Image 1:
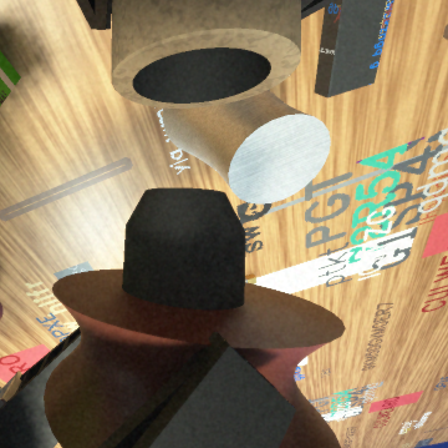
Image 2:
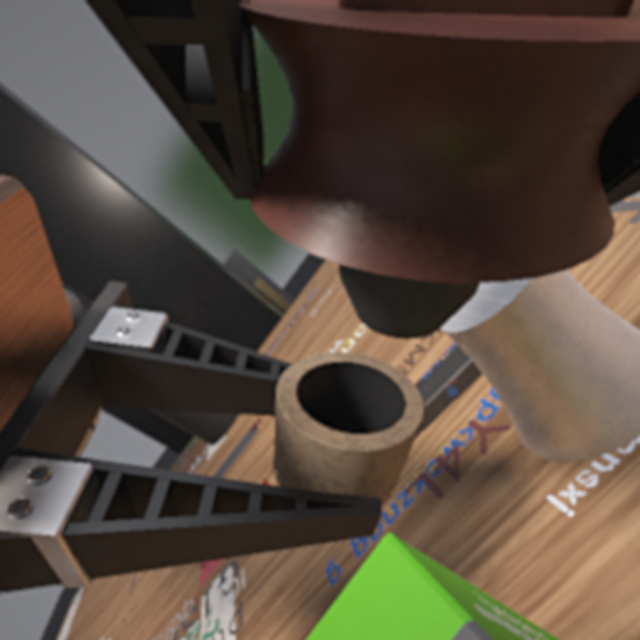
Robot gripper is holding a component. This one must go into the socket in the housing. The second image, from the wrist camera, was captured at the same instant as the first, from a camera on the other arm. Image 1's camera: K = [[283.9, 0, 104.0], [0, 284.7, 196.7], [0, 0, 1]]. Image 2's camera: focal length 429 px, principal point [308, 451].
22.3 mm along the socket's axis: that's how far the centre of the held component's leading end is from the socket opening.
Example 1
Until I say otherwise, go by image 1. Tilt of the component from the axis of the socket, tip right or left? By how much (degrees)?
1 degree right

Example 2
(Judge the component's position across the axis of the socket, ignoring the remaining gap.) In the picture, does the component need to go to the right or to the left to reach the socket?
It needs to go to the right.

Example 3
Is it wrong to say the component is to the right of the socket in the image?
Yes

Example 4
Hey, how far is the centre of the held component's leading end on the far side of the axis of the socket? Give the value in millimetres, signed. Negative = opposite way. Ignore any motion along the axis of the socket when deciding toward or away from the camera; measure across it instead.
5

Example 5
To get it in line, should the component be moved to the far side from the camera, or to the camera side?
To the camera side, 5 mm.

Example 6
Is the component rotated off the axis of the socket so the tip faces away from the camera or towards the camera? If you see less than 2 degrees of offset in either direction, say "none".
away
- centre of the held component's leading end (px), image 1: [183, 192]
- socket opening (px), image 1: [196, 81]
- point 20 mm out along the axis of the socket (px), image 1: [195, 180]
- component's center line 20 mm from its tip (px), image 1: [180, 284]
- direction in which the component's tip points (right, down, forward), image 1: [0.06, -0.99, 0.08]
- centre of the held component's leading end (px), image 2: [400, 312]
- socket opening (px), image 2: [351, 394]
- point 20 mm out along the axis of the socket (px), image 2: [367, 318]
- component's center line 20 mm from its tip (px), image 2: [422, 201]
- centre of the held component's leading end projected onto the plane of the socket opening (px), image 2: [376, 399]
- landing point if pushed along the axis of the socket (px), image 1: [184, 92]

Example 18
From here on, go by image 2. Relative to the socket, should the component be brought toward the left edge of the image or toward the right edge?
It should be brought toward the left edge.

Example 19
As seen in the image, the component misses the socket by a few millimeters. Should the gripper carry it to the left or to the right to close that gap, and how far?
To the left, 6 mm
